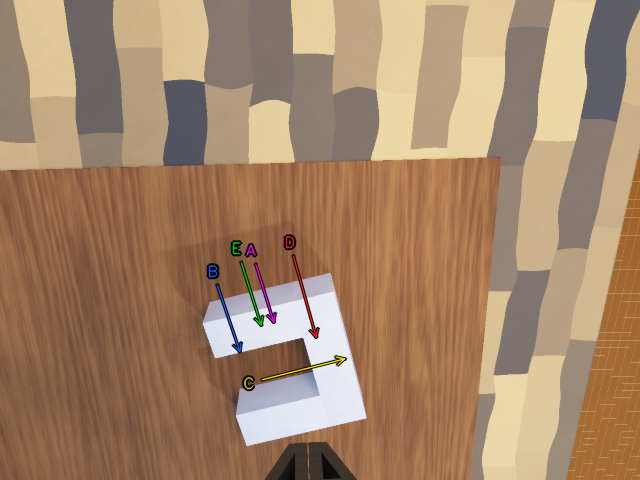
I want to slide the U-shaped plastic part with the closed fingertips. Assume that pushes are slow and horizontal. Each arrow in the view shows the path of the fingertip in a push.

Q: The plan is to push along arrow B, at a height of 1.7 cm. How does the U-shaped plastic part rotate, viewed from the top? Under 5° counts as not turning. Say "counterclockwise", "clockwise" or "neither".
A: counterclockwise
